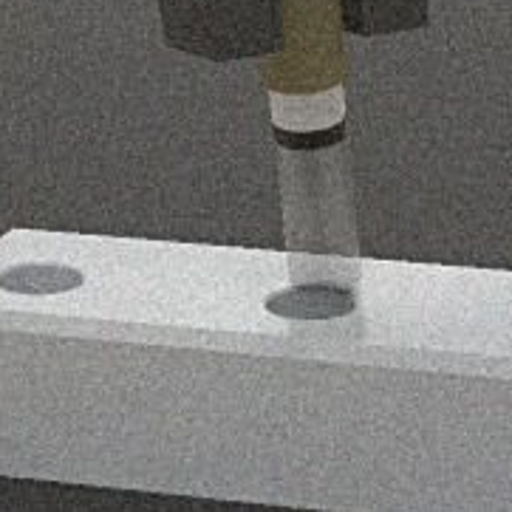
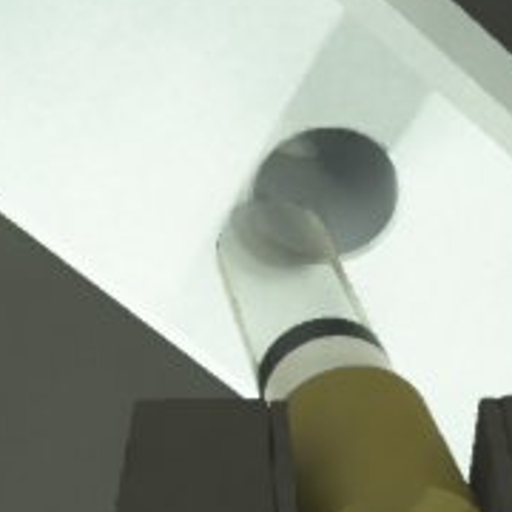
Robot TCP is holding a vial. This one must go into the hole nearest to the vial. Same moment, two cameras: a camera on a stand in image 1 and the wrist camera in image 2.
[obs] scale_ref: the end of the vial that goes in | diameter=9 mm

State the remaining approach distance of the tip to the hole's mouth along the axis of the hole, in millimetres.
0.7 mm
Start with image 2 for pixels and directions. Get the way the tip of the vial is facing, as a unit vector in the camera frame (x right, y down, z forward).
[-0.11, -0.46, 0.88]
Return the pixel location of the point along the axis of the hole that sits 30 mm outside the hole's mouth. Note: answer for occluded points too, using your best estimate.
(365, 419)
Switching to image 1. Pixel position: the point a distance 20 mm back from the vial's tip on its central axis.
(311, 138)
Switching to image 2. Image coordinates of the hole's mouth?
(326, 196)
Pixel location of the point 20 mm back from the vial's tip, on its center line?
(321, 372)
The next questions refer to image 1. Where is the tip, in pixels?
(326, 281)
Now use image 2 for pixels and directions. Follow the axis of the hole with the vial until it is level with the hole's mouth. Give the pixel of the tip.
(269, 242)
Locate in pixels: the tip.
(269, 246)
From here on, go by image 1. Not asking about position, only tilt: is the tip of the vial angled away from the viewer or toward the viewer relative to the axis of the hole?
away
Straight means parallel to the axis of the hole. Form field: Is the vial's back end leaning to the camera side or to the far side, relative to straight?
The back end leans 6.5° to the camera side.
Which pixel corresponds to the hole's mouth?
(310, 302)
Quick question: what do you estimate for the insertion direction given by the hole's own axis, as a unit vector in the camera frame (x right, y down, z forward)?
[0.05, 0.96, 0.28]
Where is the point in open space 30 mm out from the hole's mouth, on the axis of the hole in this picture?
(306, 74)
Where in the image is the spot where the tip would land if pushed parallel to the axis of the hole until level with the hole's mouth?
(326, 286)
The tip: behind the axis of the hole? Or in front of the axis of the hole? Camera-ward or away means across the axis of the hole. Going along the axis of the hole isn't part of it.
behind
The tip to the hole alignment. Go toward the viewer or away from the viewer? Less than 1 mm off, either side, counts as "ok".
toward
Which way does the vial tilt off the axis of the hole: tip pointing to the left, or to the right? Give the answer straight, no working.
right
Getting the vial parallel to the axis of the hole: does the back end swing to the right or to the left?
right
